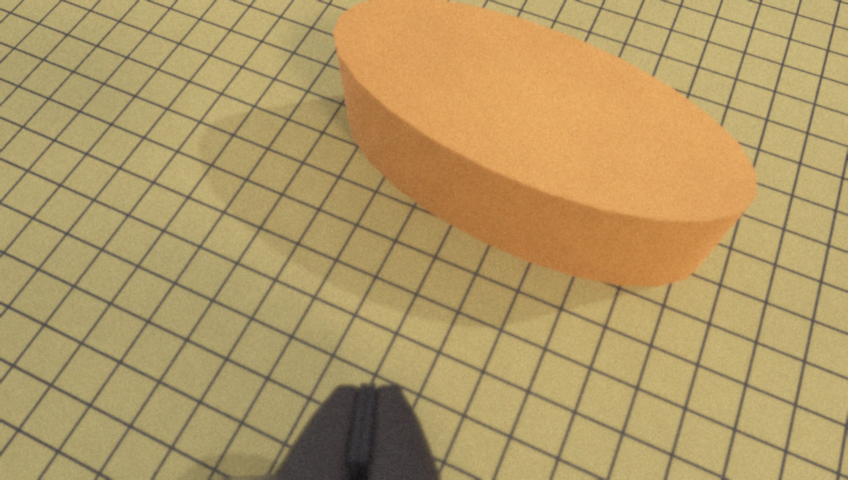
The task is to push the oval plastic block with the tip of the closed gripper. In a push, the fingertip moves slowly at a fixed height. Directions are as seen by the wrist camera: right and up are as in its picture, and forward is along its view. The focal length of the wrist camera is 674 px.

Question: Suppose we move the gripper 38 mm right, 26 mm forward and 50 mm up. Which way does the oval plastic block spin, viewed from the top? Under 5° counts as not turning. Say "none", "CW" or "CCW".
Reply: CCW

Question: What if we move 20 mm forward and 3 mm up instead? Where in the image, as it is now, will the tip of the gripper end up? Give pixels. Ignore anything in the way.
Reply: (377, 362)

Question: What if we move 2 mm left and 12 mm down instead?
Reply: (355, 476)
